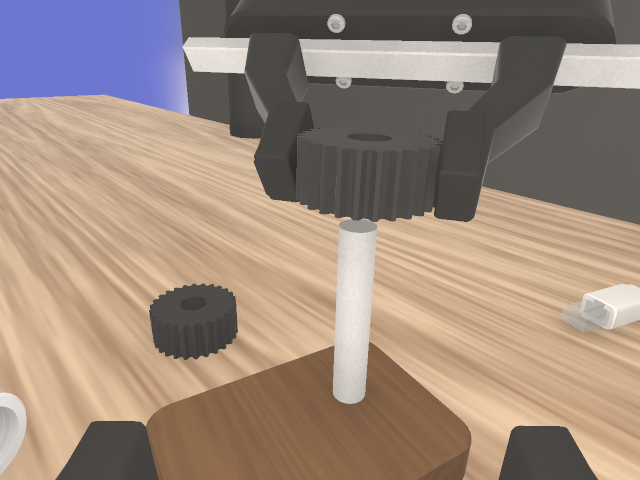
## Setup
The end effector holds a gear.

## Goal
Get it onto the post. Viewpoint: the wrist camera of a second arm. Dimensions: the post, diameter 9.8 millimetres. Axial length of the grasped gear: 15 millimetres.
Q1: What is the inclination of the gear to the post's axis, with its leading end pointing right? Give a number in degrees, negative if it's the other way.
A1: -1
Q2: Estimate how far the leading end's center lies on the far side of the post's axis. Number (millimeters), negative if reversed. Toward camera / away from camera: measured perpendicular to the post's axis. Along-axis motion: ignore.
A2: -2.9
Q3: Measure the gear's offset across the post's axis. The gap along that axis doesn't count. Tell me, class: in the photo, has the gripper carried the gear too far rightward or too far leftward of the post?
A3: It has carried it too far rightward.
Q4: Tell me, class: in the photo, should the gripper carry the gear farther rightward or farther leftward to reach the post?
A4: It should carry it farther leftward.
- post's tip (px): (358, 225)
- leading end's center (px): (365, 197)
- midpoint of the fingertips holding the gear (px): (362, 189)
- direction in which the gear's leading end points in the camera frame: [-0.03, 0.93, 0.37]
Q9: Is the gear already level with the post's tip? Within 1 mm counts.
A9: no
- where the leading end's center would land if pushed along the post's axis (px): (363, 230)
